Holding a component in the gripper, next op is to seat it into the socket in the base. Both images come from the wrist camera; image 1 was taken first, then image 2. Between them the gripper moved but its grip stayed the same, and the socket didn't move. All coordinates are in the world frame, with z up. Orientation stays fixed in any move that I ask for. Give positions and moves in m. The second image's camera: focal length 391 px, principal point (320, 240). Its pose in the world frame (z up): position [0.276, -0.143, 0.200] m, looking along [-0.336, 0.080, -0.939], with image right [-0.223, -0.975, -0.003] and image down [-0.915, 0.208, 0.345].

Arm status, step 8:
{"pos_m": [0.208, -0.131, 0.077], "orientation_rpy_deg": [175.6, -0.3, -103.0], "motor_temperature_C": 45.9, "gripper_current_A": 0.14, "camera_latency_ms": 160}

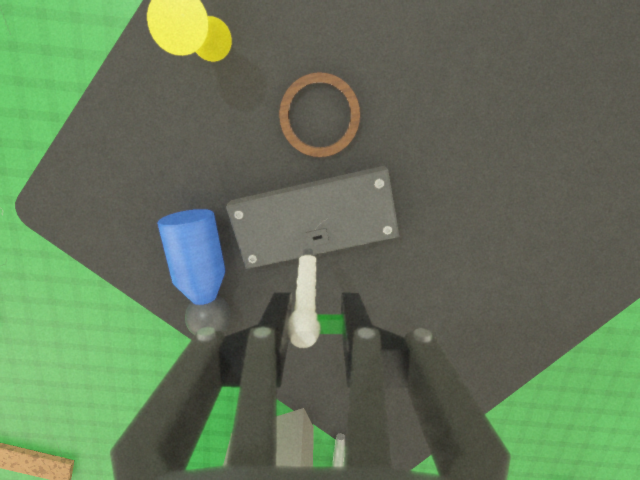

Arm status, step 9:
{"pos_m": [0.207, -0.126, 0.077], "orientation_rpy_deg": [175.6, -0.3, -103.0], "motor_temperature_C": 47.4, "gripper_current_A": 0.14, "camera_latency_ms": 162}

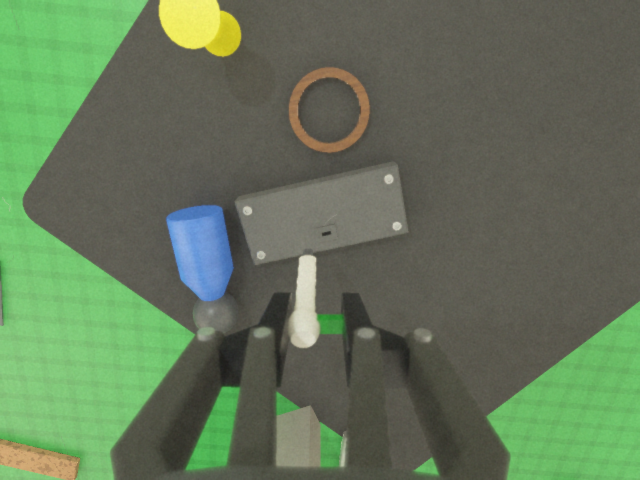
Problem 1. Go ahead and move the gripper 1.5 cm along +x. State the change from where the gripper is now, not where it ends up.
[0.015, 0.000, 0.000]
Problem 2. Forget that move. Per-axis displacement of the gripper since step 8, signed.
[-0.001, 0.005, 0.000]
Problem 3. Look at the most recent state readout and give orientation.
[175.6, -0.3, -103.0]
